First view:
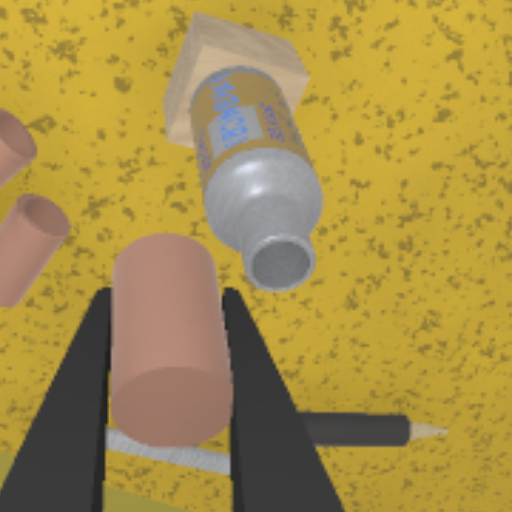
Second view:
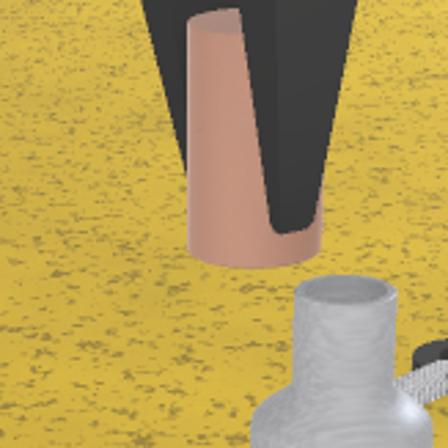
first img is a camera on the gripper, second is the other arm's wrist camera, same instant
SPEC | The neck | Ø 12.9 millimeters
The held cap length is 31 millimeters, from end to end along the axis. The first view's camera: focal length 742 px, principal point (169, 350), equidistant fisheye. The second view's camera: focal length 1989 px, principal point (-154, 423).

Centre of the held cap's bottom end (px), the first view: (164, 273)
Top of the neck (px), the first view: (280, 265)
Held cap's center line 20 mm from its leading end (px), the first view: (170, 354)
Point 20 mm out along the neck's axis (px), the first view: (300, 344)
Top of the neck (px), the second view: (345, 289)
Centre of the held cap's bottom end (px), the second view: (254, 248)
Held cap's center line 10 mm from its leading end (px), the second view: (255, 177)
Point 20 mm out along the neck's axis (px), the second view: (350, 136)
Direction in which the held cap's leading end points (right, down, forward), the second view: [0.06, 0.92, 0.38]
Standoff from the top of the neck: 0.1 mm
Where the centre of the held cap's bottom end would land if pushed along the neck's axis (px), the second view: (254, 249)
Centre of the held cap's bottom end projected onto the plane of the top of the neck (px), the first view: (164, 273)
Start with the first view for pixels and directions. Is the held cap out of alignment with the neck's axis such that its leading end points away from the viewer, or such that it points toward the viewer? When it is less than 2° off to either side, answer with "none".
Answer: none
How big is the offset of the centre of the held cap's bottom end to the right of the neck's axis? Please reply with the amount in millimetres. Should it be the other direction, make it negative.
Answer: -20.4
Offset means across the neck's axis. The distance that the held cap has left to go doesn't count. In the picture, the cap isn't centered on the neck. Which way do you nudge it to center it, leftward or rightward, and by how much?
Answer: Rightward, 20.4 mm
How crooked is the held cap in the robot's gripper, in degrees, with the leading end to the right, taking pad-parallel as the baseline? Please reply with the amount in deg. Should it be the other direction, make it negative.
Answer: -3
